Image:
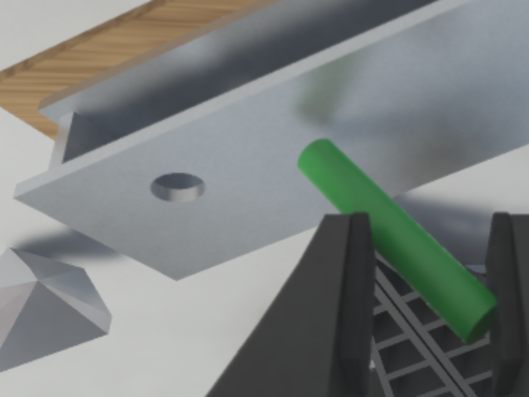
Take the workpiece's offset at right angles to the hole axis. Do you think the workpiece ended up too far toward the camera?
Yes

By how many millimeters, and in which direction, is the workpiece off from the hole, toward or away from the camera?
14.1 mm toward the camera

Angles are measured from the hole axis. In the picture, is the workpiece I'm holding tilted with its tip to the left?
Yes

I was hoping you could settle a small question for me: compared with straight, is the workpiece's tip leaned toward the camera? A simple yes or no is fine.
No

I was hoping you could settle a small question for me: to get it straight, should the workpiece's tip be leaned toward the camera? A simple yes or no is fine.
Yes

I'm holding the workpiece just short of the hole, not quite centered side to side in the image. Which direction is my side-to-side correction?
Leftward.

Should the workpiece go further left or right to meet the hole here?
left

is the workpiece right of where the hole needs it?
yes
